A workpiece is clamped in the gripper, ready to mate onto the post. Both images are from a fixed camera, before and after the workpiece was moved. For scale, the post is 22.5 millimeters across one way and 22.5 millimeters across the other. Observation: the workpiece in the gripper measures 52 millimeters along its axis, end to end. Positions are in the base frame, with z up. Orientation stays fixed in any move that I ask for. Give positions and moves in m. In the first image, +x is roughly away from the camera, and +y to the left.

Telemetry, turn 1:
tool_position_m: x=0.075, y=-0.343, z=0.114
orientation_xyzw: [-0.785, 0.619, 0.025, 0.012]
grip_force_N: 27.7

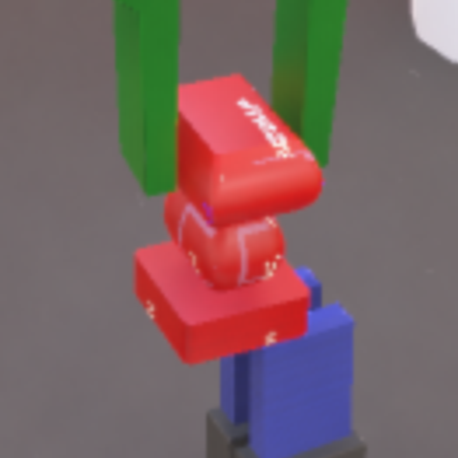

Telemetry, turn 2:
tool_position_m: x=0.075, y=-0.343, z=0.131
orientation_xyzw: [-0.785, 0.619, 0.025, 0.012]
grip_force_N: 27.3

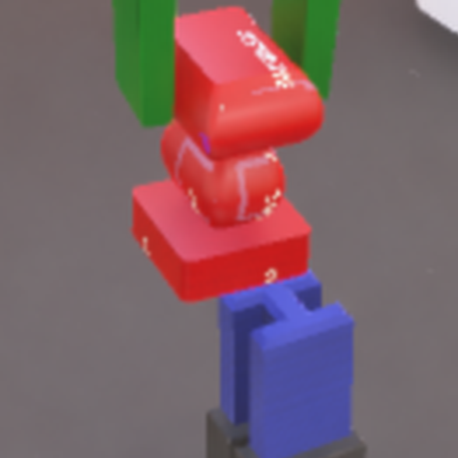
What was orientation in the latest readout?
[-0.785, 0.619, 0.025, 0.012]
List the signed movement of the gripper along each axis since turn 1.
x=0.000, y=0.000, z=0.017
